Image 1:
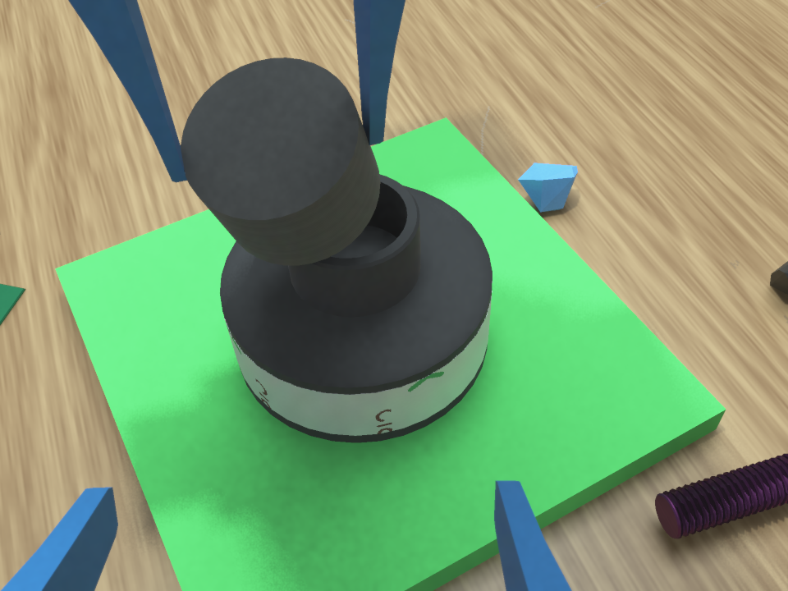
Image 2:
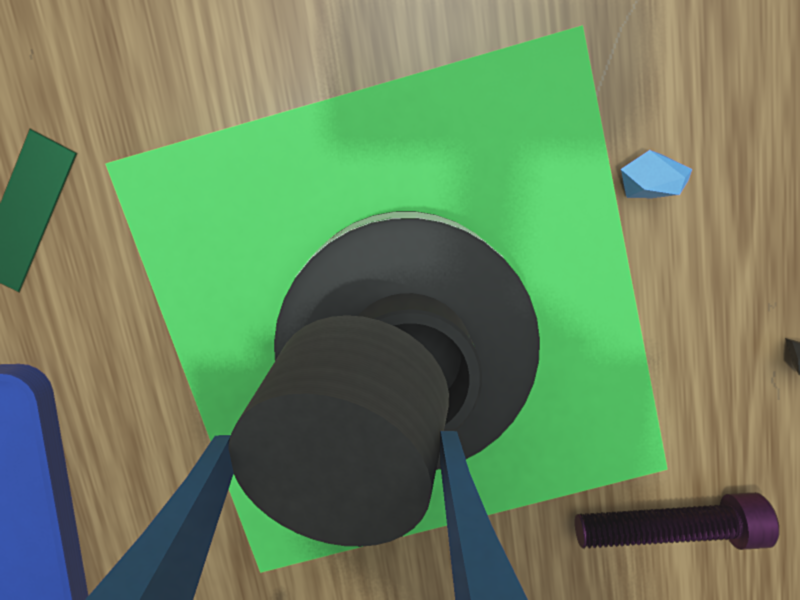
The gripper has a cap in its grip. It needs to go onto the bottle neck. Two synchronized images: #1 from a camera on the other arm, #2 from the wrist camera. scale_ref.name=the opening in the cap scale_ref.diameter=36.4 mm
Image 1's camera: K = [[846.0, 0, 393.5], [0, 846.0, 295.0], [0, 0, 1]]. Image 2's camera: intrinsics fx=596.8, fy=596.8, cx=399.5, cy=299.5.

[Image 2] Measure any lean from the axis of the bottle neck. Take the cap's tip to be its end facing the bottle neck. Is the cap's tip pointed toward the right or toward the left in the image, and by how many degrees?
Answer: Toward the right, 11.4°
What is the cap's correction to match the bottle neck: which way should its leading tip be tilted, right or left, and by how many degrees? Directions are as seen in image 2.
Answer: Left, 11.4 degrees
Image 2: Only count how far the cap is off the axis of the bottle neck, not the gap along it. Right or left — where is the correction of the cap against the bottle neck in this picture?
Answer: Right
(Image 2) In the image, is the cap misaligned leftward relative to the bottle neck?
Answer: Yes
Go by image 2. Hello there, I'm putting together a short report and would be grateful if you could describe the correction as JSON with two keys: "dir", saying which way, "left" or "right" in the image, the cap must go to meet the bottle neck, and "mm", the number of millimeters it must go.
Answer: {"dir": "right", "mm": 11}
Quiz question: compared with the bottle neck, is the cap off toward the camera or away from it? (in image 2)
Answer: Toward it
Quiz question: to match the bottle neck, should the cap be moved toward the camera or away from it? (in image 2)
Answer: Away from it
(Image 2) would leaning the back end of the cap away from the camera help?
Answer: no
